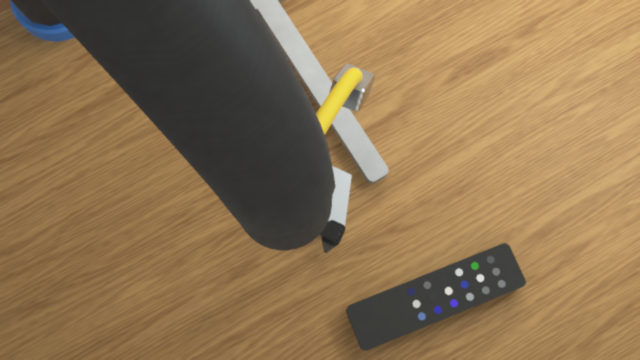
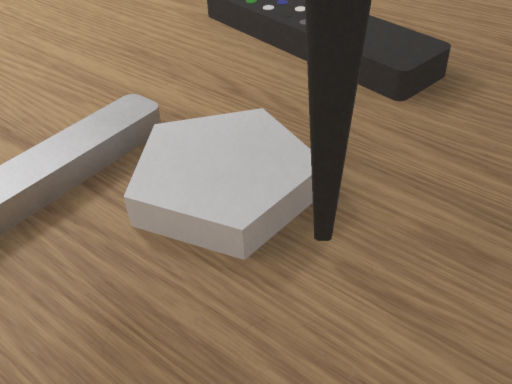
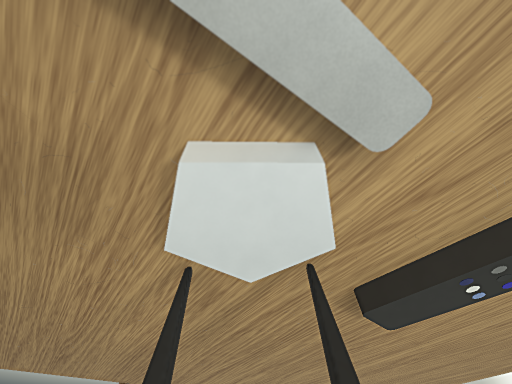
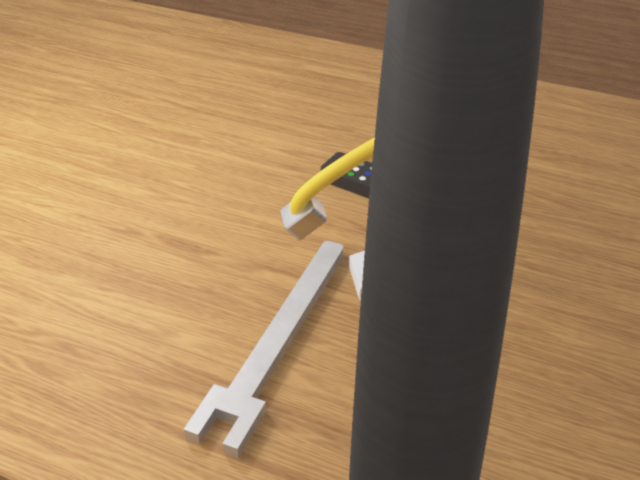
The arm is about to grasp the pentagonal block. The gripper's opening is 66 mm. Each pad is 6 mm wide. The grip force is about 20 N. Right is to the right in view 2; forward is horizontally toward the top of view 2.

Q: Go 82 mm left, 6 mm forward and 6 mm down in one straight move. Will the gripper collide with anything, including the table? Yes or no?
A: Yes
